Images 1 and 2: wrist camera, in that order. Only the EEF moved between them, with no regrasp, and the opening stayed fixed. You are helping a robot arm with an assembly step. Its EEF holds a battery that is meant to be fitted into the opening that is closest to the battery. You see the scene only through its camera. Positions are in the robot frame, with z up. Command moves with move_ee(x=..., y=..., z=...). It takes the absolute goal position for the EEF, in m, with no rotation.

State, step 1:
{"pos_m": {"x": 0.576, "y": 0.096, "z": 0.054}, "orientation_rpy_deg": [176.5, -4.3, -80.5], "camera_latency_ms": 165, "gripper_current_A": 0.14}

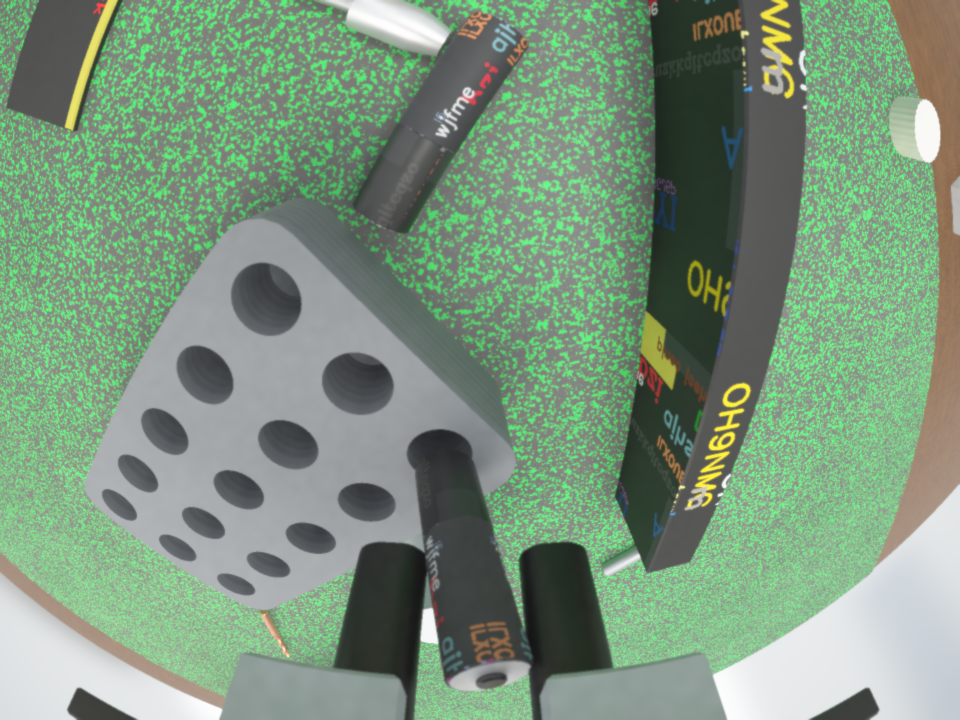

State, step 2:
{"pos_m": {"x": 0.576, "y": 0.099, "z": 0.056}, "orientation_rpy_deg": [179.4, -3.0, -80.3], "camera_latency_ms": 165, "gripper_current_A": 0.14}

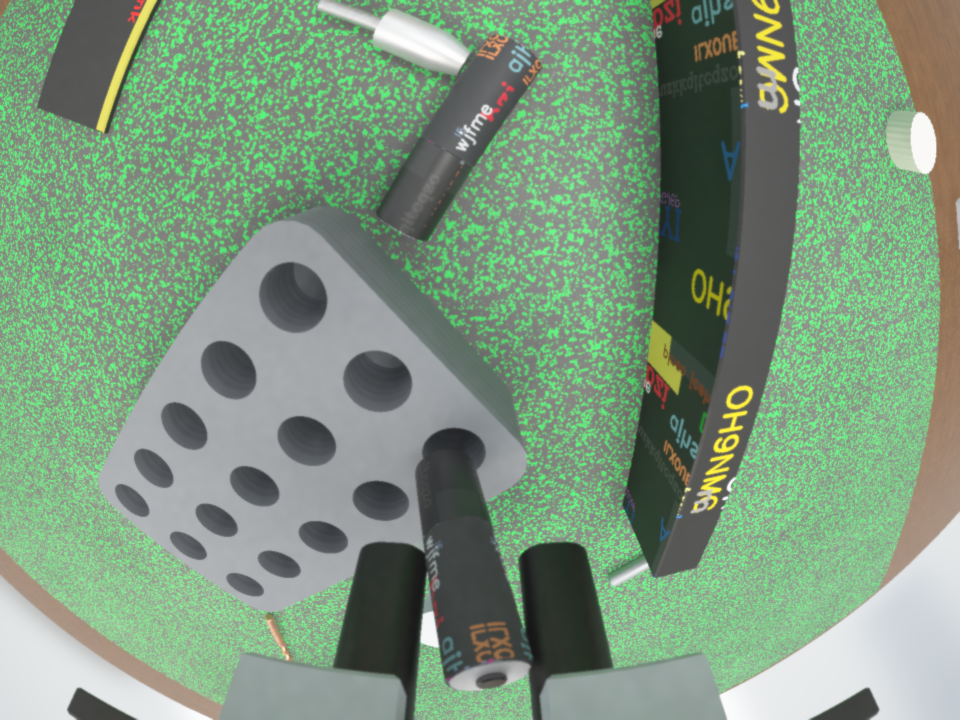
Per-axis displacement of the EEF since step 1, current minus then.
{"x": 0.000, "y": 0.003, "z": 0.002}
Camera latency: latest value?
165 ms
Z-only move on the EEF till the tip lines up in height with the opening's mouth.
move_ee(x=0.576, y=0.099, z=0.053)
